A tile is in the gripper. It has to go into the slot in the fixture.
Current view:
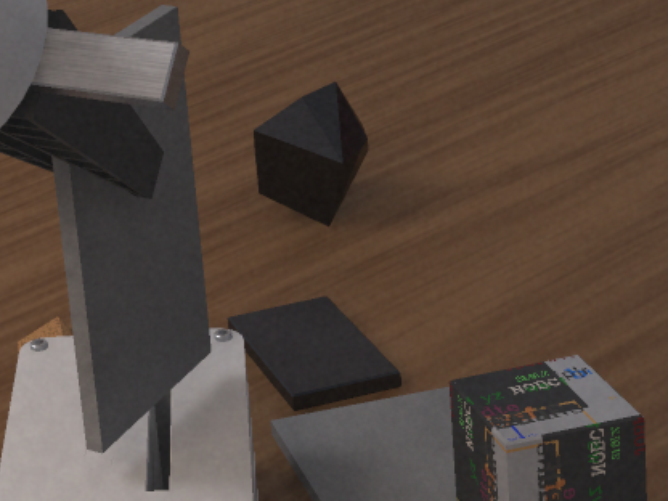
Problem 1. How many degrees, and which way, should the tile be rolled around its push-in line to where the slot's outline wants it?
29° counterclockwise.

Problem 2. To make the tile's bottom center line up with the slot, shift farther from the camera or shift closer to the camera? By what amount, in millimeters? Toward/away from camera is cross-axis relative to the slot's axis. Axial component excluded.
1.5 mm closer

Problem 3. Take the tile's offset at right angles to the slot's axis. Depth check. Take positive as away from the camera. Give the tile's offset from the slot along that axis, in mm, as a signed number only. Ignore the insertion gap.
+1.5

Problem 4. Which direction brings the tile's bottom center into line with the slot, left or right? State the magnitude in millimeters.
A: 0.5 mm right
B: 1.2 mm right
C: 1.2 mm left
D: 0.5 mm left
B

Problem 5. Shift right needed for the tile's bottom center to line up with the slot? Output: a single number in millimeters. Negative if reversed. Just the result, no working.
1.2

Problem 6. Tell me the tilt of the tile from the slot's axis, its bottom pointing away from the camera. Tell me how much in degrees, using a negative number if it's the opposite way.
0
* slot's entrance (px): (159, 429)
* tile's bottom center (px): (151, 399)
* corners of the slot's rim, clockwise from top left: (151, 375), (171, 374), (169, 489), (146, 490)
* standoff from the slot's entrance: 7.8 mm
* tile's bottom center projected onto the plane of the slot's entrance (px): (154, 426)
